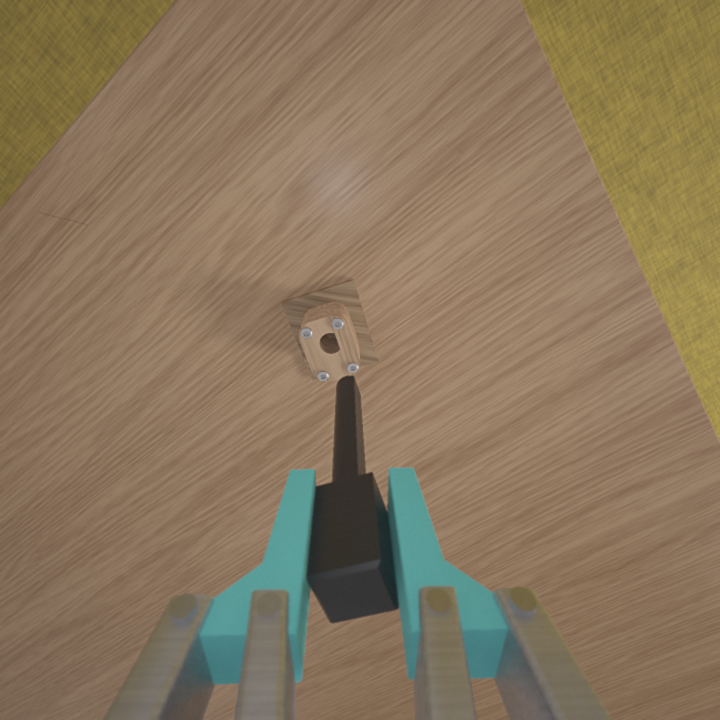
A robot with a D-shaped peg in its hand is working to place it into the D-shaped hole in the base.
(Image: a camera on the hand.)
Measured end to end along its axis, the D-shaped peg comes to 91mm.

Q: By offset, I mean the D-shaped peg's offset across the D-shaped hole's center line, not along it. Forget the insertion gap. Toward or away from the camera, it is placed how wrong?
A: Too much toward the camera
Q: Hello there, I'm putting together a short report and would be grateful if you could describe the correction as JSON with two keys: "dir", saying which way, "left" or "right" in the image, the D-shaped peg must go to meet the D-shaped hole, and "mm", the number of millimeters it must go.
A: {"dir": "left", "mm": 10.4}
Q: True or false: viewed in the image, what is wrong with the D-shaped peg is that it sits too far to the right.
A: True
